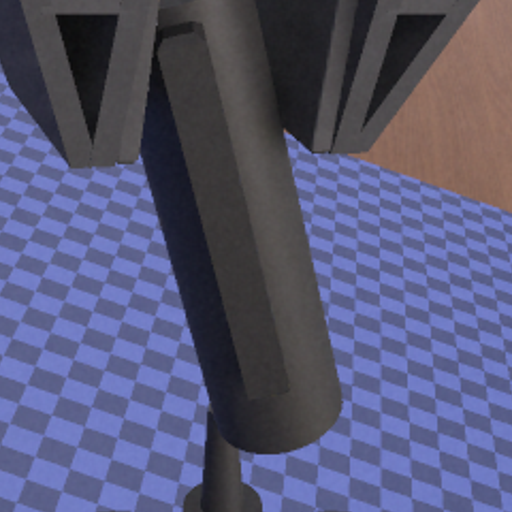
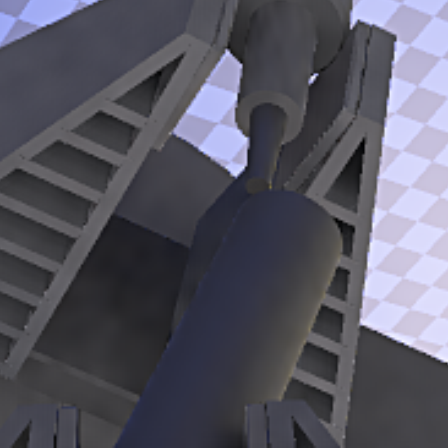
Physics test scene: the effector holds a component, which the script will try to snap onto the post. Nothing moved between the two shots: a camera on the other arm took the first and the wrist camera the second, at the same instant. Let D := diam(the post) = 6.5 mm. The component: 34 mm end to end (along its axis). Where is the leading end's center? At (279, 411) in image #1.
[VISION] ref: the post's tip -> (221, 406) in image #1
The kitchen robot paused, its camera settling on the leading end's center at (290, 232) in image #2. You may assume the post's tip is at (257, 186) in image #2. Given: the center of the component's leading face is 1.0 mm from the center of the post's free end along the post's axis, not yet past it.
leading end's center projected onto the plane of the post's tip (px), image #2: (291, 223)
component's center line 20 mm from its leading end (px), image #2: (204, 413)
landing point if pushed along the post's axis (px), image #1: (279, 423)
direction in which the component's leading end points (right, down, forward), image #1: [0.21, 0.87, 0.45]
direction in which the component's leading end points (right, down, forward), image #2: [0.32, -0.43, 0.84]
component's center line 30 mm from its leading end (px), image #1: (184, 30)

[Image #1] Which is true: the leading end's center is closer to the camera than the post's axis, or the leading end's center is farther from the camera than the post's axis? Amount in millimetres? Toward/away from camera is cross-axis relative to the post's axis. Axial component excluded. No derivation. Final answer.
closer, 2.0 mm

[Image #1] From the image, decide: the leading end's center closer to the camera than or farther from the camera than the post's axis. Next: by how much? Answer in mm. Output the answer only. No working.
closer, 2.0 mm

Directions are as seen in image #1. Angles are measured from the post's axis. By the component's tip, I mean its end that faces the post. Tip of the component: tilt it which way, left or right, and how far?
12° to the left

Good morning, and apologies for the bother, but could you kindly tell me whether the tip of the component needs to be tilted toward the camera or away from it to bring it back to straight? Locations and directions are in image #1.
Toward

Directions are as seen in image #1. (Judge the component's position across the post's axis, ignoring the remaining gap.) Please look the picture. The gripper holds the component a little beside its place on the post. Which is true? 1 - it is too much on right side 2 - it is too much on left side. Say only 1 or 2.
1

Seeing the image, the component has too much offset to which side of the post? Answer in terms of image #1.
The right
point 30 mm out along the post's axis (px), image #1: (217, 11)
